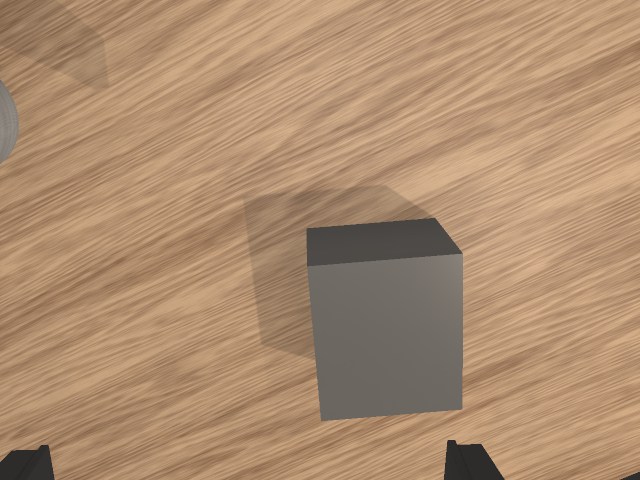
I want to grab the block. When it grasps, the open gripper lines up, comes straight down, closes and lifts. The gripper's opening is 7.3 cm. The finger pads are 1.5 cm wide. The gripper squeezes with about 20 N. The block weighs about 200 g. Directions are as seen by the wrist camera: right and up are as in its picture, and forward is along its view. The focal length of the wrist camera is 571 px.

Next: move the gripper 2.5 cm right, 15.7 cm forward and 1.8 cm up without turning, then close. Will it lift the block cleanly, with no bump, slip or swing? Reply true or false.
false

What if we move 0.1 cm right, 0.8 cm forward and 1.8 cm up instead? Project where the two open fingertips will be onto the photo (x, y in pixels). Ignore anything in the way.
[78, 371] and [438, 368]

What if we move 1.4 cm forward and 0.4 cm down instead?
[85, 468] and [430, 463]
